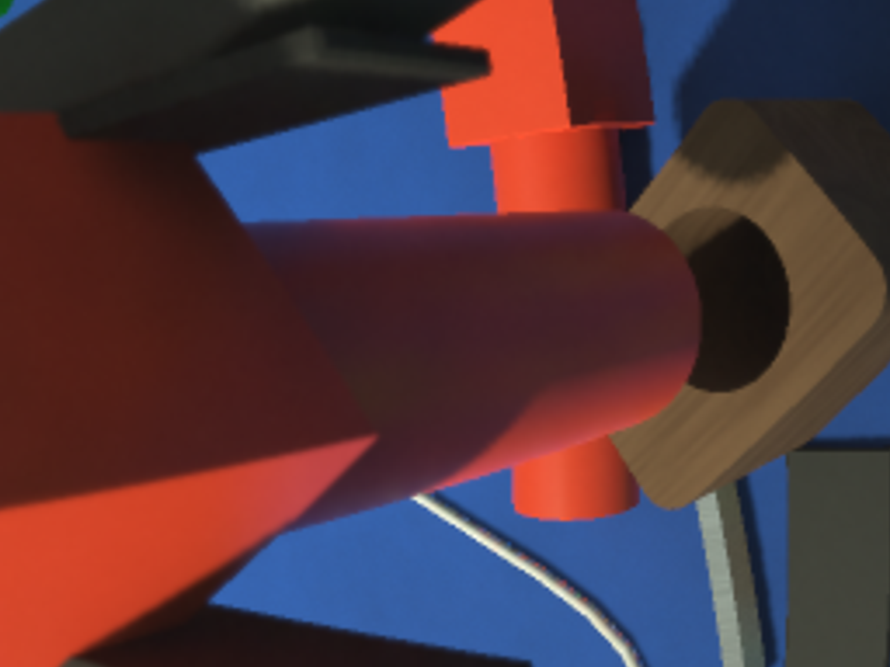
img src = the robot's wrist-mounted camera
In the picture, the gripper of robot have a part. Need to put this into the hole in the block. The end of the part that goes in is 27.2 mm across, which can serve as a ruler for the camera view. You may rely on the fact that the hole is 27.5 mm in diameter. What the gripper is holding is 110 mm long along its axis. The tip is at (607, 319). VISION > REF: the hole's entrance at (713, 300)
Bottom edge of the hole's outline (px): (730, 391)
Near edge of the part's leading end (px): (698, 295)
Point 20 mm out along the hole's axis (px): (647, 318)
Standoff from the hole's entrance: 35.4 mm
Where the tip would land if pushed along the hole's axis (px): (732, 287)
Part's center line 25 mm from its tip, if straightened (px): (486, 348)

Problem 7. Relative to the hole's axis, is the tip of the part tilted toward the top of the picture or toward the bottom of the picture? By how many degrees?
1° down

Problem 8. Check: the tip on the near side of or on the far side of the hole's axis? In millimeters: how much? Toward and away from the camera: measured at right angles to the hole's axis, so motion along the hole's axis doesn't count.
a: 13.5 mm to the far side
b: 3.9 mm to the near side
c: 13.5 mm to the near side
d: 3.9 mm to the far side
b

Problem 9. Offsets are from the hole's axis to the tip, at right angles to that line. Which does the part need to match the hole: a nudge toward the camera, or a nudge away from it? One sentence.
It needs a nudge away from the camera.

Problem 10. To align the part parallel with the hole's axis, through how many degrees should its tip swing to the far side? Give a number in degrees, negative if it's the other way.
-6

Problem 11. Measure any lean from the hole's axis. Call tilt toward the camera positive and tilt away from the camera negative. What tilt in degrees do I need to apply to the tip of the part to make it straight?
+6°
